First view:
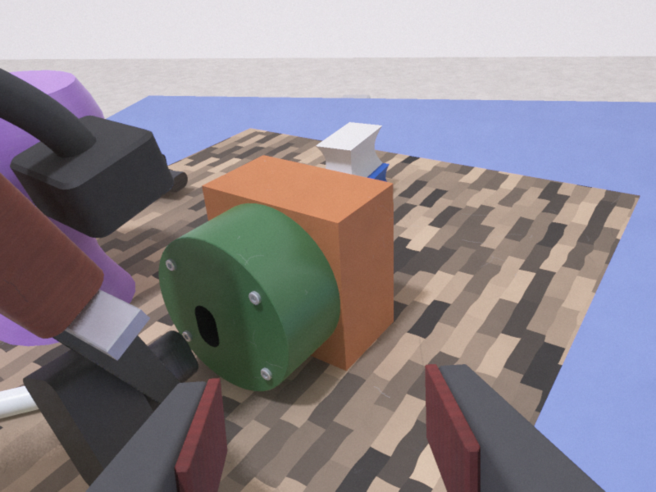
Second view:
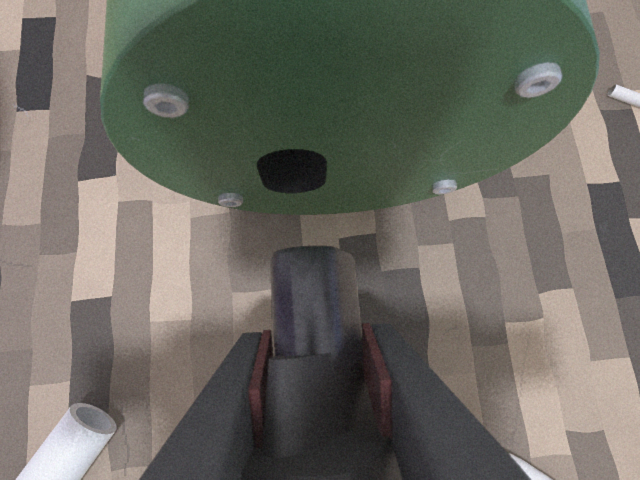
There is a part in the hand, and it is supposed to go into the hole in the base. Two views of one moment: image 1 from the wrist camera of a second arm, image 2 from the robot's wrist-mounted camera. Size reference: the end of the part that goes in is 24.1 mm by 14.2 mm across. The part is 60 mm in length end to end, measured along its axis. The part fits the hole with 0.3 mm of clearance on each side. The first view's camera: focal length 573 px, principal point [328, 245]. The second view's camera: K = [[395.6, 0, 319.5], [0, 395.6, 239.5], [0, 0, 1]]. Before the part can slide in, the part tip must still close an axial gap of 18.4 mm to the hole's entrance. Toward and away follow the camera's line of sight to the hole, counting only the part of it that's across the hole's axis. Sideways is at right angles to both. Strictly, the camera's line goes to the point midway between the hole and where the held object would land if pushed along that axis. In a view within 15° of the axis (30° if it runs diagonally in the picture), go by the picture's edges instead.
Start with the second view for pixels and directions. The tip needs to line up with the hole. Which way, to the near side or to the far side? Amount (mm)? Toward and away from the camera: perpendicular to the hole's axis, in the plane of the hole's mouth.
near side, 1 mm
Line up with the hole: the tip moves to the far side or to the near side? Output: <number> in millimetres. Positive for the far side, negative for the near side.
-1
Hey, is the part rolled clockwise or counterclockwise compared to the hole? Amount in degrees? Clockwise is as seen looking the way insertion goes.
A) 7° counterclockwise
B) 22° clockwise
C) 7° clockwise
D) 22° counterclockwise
D
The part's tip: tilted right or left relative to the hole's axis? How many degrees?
left, 1°
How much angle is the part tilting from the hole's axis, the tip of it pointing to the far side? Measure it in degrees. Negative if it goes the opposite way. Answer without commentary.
-1
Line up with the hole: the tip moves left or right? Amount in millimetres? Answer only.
left, 3 mm
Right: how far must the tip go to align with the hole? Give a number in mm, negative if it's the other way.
-3
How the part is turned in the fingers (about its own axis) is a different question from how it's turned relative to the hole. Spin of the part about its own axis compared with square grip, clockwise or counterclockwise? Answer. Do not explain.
counterclockwise
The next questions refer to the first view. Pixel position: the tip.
[183, 350]
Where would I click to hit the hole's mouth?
[207, 326]
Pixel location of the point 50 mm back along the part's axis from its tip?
[93, 421]
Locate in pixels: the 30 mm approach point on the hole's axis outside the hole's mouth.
[159, 361]
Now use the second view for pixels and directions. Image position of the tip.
[313, 255]
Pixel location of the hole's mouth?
[293, 174]
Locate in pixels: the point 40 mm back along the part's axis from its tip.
[330, 461]
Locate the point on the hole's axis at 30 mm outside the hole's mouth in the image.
[300, 311]
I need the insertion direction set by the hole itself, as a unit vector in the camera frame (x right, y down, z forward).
[-0.07, -0.97, 0.23]
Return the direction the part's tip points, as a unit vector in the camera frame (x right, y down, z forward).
[-0.08, -0.97, 0.21]
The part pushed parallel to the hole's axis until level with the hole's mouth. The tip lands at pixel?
[308, 174]
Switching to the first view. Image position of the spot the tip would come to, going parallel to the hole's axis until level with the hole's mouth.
[212, 329]
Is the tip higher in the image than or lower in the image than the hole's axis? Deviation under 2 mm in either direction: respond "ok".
lower
